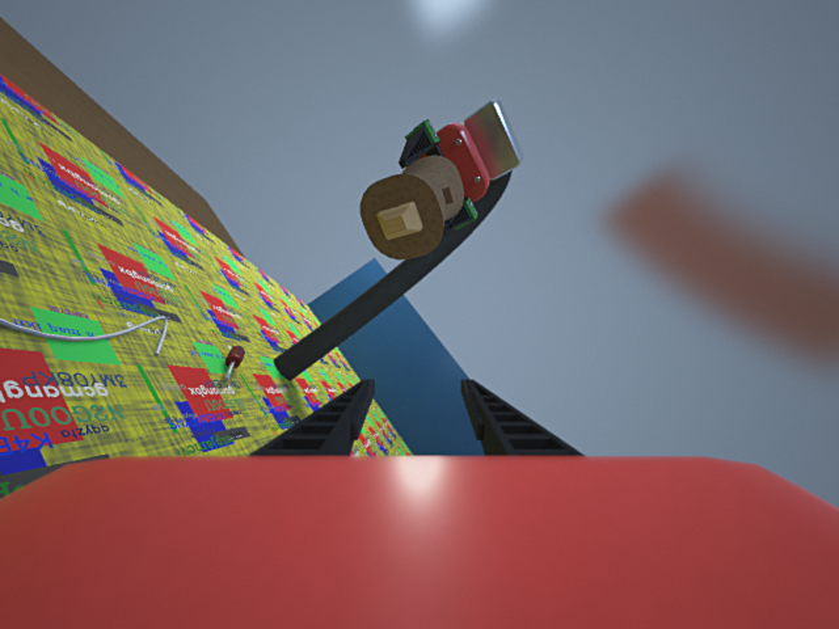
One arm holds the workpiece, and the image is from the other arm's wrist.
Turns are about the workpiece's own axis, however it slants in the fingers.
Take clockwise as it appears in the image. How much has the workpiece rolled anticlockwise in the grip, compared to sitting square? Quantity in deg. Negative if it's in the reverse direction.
-12.6

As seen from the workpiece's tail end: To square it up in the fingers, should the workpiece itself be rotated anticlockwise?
no

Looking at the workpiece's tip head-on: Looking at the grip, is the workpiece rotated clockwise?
yes
